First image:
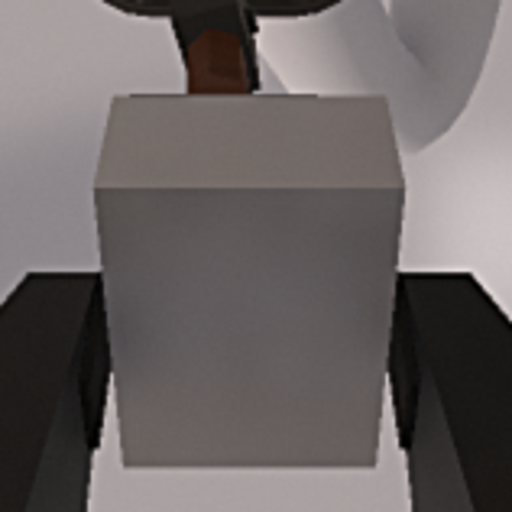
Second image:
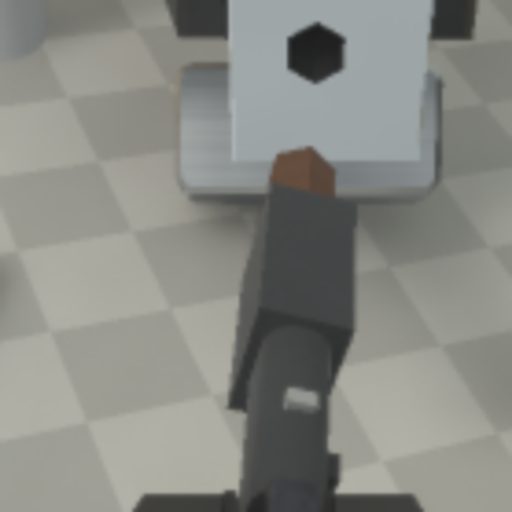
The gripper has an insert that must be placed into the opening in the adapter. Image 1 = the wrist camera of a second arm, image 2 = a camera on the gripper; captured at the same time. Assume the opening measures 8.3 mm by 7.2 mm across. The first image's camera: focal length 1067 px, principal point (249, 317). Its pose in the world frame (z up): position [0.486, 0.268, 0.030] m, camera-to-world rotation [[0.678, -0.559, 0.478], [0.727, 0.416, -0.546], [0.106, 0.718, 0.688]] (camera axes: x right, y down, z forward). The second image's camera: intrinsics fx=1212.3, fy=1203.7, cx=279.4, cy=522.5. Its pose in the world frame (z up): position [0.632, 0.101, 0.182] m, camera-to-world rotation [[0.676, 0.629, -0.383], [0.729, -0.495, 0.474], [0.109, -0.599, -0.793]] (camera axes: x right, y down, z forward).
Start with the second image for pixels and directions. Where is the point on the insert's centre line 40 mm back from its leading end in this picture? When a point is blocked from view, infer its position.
(286, 419)

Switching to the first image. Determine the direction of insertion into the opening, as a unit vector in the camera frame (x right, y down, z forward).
[0.00, 0.62, -0.78]

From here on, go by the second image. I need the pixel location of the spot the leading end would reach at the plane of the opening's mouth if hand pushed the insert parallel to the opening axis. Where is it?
(299, 56)

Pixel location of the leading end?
(301, 175)

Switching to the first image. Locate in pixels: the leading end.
(218, 102)

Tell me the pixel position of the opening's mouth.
(233, 233)

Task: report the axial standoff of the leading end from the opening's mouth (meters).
0.0274 m

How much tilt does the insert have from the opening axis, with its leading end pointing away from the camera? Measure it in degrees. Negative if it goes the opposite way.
0

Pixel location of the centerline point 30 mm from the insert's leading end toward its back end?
(214, 5)

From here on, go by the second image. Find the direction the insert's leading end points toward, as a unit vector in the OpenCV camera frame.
[0.05, -0.73, 0.68]

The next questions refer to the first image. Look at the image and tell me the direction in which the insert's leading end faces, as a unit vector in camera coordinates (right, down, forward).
[0.04, 0.62, -0.79]

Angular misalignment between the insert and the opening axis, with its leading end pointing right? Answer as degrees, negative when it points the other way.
3

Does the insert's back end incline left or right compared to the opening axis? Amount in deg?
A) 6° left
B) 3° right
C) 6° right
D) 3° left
D

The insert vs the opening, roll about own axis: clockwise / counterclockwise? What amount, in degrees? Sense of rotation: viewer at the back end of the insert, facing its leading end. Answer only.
clockwise, 15°

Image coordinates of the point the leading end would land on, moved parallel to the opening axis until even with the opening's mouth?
(212, 230)

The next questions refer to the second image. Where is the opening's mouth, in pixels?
(316, 53)

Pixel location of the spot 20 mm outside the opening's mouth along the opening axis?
(319, 136)
